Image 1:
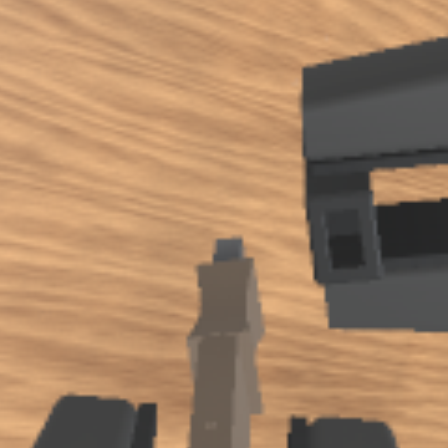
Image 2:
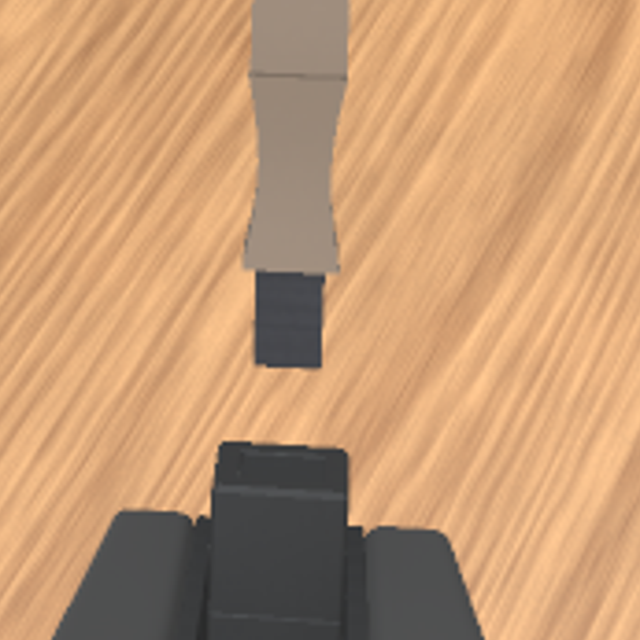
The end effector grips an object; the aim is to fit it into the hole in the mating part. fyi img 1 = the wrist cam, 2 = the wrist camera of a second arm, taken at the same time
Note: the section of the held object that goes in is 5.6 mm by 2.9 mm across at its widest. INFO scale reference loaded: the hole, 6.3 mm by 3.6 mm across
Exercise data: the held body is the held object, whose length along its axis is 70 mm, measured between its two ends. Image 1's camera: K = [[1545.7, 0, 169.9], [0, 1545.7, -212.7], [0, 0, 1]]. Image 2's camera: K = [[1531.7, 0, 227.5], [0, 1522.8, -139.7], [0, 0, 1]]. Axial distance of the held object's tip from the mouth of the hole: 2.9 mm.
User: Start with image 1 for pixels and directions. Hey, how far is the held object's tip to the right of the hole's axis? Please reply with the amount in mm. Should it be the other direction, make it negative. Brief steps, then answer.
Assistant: Tip at (232, 262), hole at (343, 239)
Gap along the axis ≈ 2.9 mm
Pushed straight in, it lands at (233, 251)
Its miss has a component of 110.1 px left
Scale that way ≈ 9.35 px/mm
Offset = 110.1 / 9.35 = 11.8 mm
Answer: -11.8
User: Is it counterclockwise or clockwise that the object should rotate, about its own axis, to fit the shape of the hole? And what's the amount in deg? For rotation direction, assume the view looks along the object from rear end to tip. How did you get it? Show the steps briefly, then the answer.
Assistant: Across its tip, its midline runs from (219, 264) to (246, 260)
Matched to the hole, that would run from (219, 263) to (246, 261)
So it's rolled about 1° counterclockwise
Answer: clockwise, 1 deg
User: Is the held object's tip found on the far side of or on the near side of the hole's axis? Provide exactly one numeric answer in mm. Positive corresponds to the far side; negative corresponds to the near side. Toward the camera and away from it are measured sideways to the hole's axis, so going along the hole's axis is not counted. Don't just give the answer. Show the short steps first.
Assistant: Image 1: tip at (232, 262), hole at (343, 239)
Image 2: tip at (286, 360), hole at (282, 465)
Let g be the gap along the axis, d the offset away from image 1's camera, and s the offset to the right in image 1
s ≈ -11.8 mm
In image 1 it looks 1.7 mm out along the axis: 0.38 g + 0.92 d + 0.08 s = 1.7
In image 2 it looks 8.1 mm out along the axis: 0.88 g + 0.07 d - 0.47 s = 8.1
Solving: g = 2.8 mm, d = 1.7 mm
Answer: 1.7
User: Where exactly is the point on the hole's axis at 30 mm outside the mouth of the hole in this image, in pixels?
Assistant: (355, 375)
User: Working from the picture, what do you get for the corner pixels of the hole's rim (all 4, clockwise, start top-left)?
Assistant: (323, 213), (357, 209), (364, 265), (330, 269)
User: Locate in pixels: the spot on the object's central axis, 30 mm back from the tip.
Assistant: (223, 404)
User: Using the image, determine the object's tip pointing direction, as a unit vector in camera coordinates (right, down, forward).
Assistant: [0.07, -0.11, 0.99]
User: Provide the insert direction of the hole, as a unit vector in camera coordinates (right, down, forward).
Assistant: [0.08, -0.11, 0.99]
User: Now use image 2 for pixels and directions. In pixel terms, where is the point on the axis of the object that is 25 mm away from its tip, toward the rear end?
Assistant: (298, 66)
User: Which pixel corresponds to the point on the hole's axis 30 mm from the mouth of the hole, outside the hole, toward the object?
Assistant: (296, 76)
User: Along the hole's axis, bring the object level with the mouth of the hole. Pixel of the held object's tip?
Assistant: (285, 393)
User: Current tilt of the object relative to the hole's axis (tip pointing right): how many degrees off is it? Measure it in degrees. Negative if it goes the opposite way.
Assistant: 0
